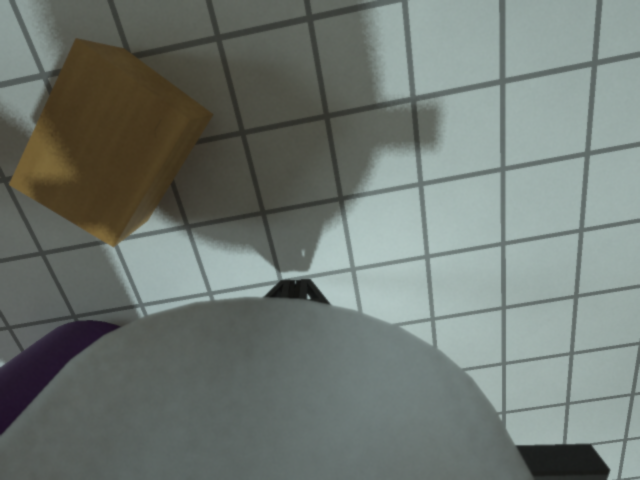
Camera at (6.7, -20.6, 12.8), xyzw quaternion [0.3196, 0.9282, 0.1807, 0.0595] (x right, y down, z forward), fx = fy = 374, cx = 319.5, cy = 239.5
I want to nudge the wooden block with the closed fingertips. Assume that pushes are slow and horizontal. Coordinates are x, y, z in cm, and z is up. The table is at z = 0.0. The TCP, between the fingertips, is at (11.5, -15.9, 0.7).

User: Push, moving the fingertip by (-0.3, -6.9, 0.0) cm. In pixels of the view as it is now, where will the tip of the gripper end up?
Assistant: (161, 124)

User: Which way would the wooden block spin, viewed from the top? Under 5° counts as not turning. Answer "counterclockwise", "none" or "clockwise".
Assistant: counterclockwise
